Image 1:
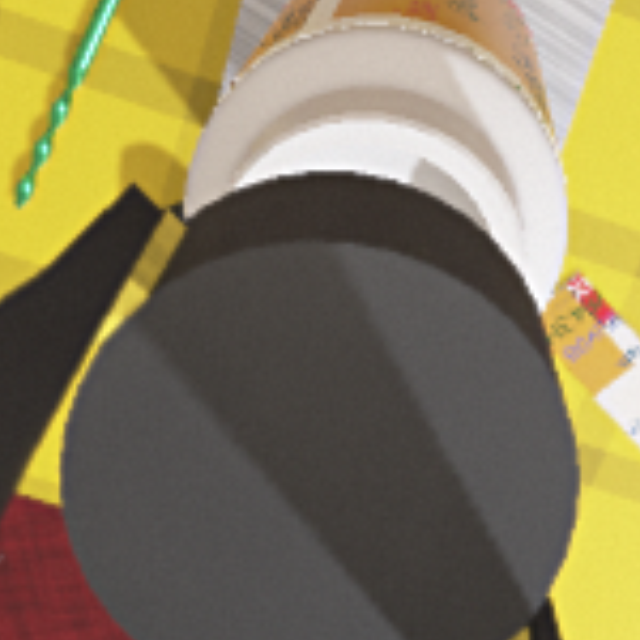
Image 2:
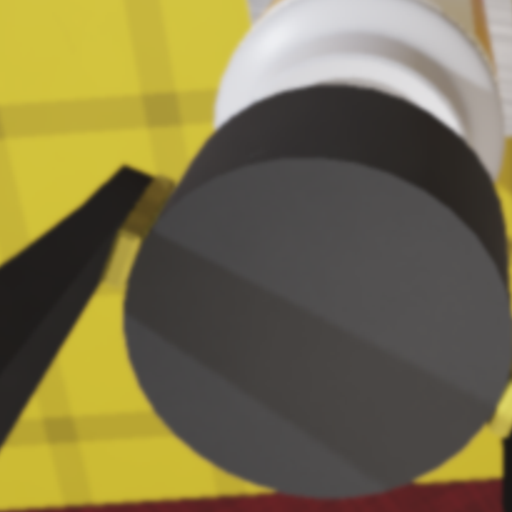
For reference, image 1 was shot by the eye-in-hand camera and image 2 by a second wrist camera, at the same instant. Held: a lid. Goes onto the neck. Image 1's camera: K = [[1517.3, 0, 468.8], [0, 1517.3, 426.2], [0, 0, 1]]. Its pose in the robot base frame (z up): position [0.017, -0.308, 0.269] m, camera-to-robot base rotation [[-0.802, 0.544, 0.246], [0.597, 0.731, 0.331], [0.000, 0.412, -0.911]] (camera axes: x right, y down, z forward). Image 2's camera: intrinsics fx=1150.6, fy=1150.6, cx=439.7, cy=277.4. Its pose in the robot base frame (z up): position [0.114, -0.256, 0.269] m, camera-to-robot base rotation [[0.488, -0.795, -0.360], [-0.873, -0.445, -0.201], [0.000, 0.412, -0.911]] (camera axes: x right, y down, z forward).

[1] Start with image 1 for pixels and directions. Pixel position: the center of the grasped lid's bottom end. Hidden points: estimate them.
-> (333, 386)

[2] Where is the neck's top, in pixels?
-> (366, 273)

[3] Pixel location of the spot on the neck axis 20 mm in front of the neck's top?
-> (354, 338)

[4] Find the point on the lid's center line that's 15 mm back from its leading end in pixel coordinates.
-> (326, 449)

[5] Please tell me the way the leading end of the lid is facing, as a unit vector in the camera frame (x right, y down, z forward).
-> [-0.04, -0.38, 0.92]

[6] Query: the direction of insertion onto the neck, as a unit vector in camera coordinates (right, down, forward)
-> [0.00, -0.41, 0.91]

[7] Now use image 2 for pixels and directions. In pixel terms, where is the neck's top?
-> (352, 174)

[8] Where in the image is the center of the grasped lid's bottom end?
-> (340, 243)

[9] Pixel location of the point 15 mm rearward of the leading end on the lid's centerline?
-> (327, 301)

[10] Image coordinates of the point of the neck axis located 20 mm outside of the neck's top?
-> (341, 224)

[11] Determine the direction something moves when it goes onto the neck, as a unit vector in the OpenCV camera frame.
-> [0.00, -0.41, 0.91]

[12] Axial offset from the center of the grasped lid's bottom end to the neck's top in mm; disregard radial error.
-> 29.8 mm

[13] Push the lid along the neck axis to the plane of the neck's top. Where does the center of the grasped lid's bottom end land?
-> (357, 165)

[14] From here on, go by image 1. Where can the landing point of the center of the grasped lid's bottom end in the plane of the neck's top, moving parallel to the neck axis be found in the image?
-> (355, 282)

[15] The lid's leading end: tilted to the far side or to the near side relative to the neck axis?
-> far side

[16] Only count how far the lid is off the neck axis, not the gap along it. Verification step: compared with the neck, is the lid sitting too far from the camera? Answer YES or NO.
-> YES

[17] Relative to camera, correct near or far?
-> Near

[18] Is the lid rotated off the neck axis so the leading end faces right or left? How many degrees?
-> 1.9 degrees left

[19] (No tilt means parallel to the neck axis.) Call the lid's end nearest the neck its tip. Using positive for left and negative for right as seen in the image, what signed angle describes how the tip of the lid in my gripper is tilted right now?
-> 1.9°

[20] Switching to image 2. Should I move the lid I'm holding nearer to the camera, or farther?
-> I should move it farther.

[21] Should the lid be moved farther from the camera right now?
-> Yes

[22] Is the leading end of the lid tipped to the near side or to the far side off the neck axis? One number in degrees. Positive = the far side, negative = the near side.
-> -3.1

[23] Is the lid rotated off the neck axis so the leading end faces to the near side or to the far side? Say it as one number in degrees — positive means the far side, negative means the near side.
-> -3.1
